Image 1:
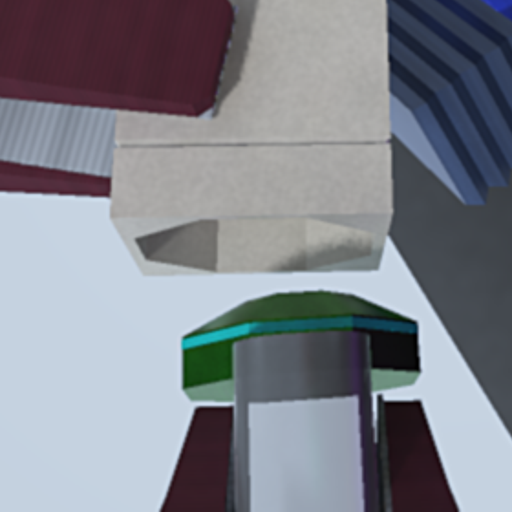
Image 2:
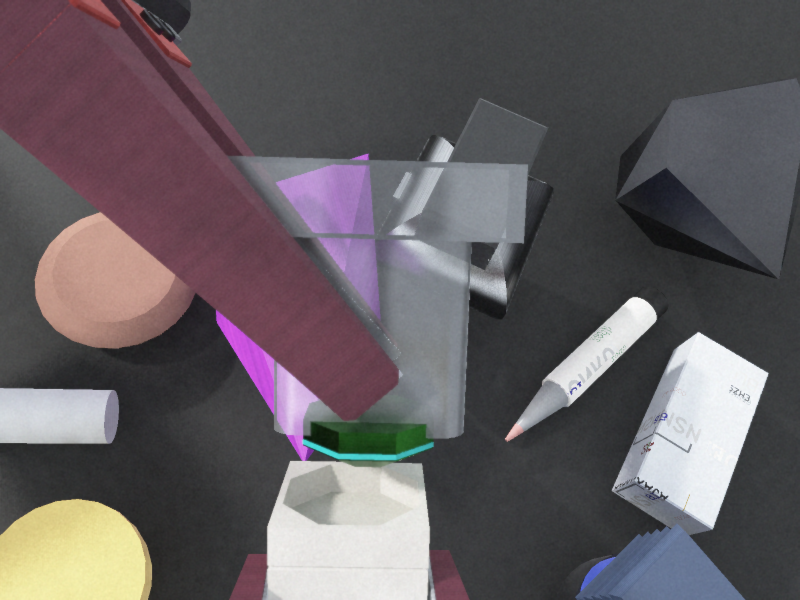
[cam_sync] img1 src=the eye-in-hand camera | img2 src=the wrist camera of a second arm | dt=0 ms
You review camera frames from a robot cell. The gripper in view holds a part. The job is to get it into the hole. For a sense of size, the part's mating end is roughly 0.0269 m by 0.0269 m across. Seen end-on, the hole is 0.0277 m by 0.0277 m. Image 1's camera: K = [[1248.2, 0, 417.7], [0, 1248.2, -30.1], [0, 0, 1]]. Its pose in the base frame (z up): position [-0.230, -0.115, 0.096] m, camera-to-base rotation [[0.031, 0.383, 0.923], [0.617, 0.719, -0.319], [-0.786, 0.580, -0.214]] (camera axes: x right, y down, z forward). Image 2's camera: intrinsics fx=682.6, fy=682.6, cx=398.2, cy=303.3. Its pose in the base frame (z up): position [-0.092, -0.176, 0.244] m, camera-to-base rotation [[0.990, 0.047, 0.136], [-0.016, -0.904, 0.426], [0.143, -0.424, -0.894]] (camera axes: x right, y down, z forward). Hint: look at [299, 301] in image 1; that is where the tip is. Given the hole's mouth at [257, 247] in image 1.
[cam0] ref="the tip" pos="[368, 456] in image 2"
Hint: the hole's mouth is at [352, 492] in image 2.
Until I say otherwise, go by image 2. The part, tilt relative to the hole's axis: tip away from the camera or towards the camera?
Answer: Towards

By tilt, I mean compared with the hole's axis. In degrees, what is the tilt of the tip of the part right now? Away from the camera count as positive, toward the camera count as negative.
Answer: -2.2°

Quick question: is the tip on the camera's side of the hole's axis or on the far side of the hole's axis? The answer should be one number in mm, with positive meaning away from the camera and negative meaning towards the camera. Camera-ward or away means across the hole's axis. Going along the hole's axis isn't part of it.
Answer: +5

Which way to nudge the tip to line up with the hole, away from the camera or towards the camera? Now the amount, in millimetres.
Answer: 5 mm towards

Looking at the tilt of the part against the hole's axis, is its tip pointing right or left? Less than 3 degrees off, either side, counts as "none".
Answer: none

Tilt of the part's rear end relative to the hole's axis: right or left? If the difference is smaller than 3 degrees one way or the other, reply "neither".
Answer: neither
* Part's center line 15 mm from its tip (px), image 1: [304, 434]
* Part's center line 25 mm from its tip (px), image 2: [371, 342]
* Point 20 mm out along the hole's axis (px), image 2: [354, 400]
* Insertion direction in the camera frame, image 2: [-0.03, 0.98, 0.18]
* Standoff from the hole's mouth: 6 mm
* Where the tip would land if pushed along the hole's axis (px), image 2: [368, 481]
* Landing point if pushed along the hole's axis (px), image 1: [299, 251]

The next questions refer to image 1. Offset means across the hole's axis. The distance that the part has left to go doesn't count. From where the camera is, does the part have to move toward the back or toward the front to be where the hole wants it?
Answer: front

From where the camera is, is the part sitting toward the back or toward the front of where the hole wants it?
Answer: back

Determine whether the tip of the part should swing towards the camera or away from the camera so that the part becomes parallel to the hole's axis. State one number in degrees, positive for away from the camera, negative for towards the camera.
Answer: 0.0
